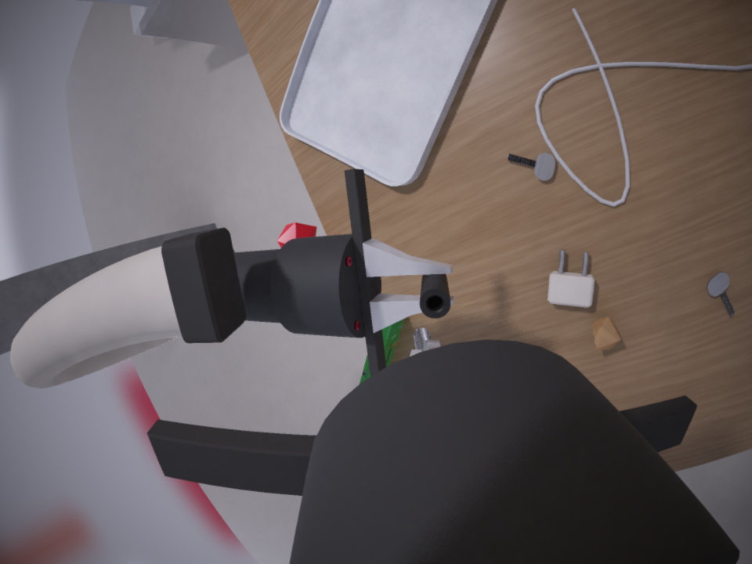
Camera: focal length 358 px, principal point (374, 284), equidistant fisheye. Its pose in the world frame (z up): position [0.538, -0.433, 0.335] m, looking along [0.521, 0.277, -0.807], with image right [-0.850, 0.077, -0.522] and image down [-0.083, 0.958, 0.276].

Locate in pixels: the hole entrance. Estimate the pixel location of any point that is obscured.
(435, 303)
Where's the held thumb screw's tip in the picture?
(421, 334)
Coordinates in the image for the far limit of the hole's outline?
(435, 311)
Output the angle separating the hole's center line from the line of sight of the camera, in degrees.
19°
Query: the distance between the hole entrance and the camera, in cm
15.5 cm
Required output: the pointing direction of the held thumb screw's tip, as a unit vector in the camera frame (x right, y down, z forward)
[0.04, -0.27, 0.96]
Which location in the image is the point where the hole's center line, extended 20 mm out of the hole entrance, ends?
(435, 321)
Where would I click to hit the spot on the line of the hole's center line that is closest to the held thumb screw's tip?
(435, 328)
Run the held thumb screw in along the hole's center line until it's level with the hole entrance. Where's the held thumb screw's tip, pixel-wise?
(423, 309)
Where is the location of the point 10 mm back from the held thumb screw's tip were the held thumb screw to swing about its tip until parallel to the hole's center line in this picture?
(420, 346)
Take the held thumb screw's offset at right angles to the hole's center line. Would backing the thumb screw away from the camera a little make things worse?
Yes
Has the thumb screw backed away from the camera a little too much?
Yes
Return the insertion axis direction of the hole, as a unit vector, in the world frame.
[0.39, 0.01, -0.92]
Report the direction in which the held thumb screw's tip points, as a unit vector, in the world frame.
[0.49, 0.01, -0.87]
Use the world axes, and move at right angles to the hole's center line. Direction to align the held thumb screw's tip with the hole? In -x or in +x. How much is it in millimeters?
-x, 4.8 mm
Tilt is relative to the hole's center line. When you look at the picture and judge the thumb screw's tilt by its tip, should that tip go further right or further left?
The tip should go further right.
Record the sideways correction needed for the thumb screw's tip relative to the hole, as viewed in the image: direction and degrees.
Right, 7°
